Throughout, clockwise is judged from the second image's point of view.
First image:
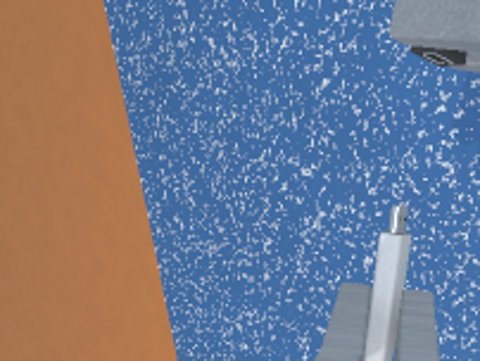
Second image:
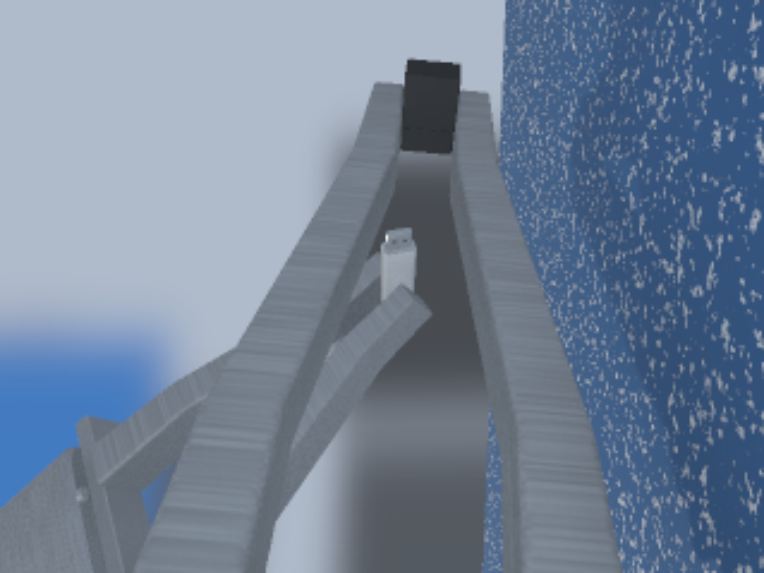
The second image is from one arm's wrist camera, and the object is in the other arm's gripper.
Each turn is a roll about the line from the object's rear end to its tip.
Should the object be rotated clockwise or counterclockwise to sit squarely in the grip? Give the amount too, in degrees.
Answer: Counterclockwise, 17°
